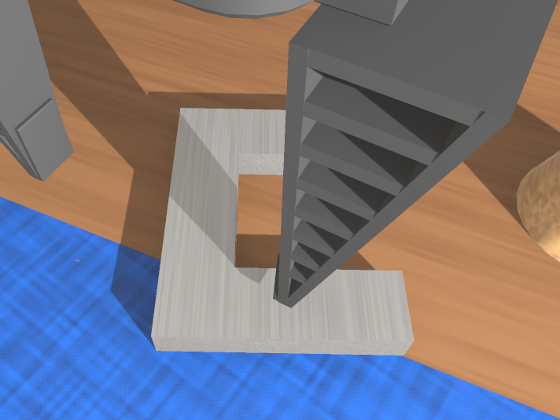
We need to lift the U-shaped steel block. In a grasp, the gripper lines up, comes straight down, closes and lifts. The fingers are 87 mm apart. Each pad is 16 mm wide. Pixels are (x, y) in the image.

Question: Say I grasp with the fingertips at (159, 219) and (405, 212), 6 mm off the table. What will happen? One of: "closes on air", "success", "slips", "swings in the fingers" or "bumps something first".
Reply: success
